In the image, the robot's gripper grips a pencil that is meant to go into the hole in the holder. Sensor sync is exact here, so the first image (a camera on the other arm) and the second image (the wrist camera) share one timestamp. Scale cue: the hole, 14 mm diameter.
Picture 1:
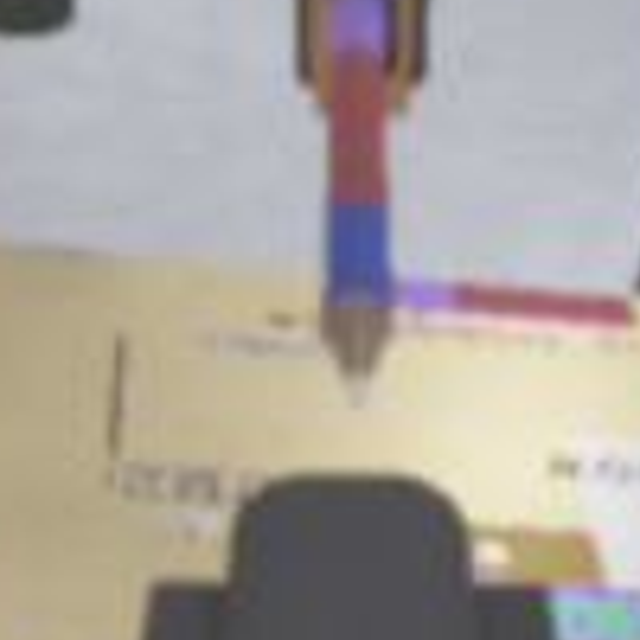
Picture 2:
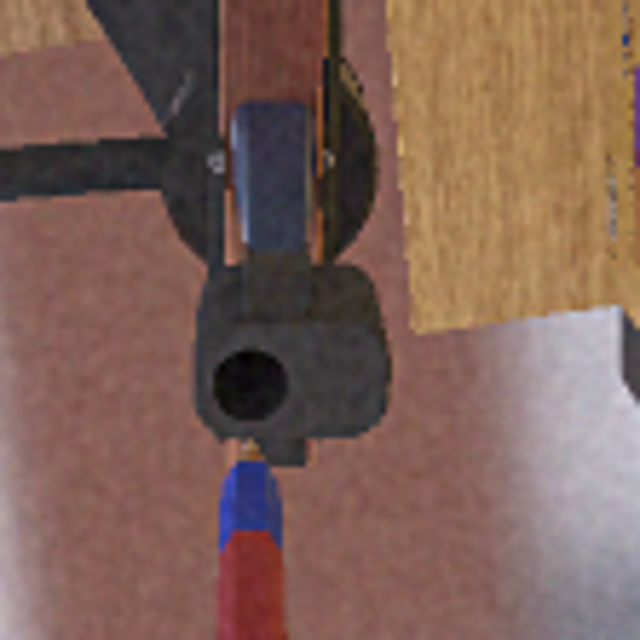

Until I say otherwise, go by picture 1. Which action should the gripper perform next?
It's lined up and straight, so slide it straight in.
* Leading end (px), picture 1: [357, 405]
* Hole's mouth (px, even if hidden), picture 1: [352, 554]
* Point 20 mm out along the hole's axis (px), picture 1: [353, 432]
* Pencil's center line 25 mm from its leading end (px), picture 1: [357, 287]
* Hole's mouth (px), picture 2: [250, 386]
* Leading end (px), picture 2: [250, 443]
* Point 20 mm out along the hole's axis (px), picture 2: [250, 429]
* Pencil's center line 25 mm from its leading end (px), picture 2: [250, 508]
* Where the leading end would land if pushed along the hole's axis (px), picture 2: [250, 388]
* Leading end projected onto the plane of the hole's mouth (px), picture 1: [357, 555]
